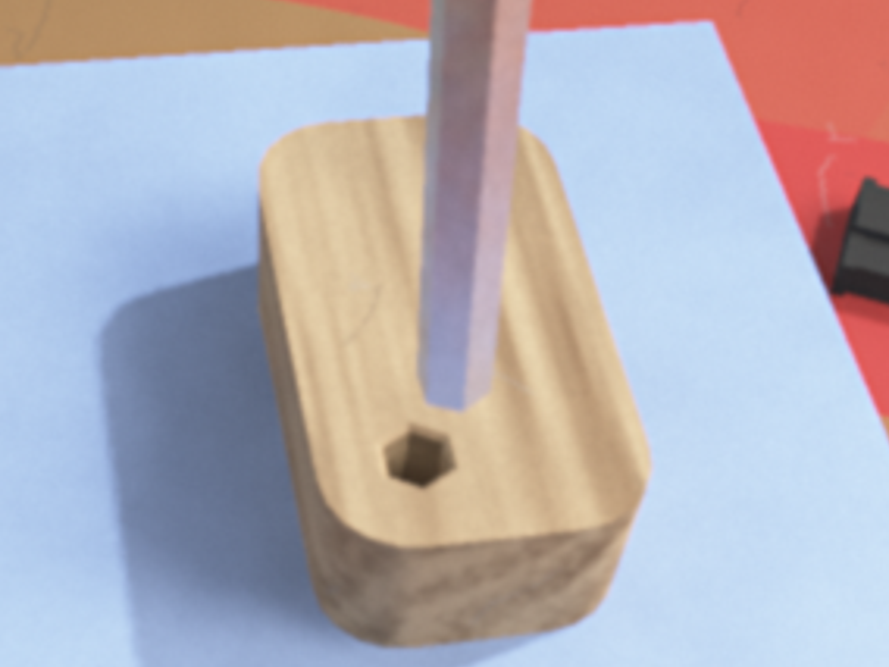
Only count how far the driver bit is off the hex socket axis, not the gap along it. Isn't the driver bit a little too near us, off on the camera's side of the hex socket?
Yes
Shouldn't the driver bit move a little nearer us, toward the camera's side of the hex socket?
No
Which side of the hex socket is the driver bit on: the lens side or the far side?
the lens side
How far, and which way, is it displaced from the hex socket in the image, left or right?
2.5 mm right
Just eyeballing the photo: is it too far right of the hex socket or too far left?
It's too far right.
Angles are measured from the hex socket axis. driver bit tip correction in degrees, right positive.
-3.7
